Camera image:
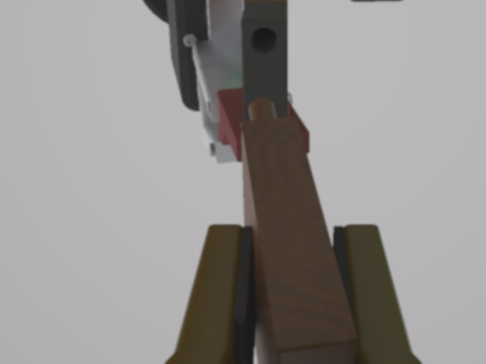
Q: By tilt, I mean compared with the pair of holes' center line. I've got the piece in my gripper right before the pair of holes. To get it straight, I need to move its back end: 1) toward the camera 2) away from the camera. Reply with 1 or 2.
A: 1
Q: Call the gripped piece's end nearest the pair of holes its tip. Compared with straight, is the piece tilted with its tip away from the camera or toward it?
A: It's tilted with its tip toward the camera.
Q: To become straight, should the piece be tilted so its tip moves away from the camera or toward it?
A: It should be tilted so its tip moves away from the camera.
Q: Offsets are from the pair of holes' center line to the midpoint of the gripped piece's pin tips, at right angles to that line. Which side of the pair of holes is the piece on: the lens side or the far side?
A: the far side
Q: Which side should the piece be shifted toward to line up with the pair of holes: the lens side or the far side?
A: the lens side
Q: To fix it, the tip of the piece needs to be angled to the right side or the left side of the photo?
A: It needs to be angled to the right side.
